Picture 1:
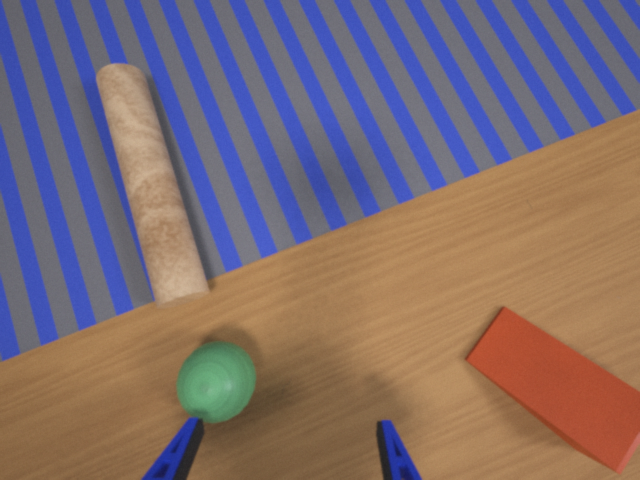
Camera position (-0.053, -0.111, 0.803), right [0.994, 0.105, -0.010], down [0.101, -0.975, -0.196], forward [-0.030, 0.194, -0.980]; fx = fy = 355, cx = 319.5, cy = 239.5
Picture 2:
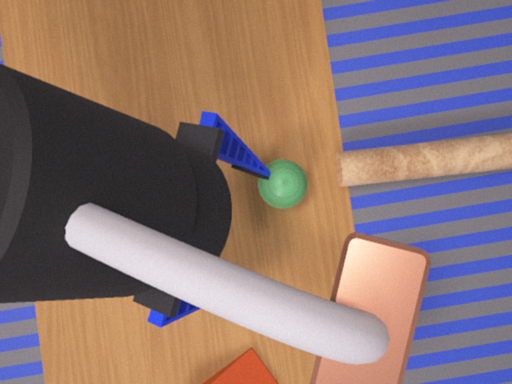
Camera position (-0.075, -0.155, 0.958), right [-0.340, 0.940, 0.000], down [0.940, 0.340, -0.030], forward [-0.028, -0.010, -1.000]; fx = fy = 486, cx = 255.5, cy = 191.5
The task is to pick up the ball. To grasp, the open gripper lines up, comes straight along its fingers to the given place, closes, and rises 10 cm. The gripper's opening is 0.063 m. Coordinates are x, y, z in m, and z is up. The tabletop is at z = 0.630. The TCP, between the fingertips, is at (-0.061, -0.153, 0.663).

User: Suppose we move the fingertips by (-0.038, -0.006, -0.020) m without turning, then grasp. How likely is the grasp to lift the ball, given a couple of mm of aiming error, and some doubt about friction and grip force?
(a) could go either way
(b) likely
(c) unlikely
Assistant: c

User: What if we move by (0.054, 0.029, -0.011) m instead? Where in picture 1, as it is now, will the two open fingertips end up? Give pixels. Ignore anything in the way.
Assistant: (355, 354) and (510, 356)

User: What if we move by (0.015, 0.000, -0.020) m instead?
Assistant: (256, 414) and (405, 416)

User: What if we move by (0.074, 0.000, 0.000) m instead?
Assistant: (406, 449) and (583, 451)
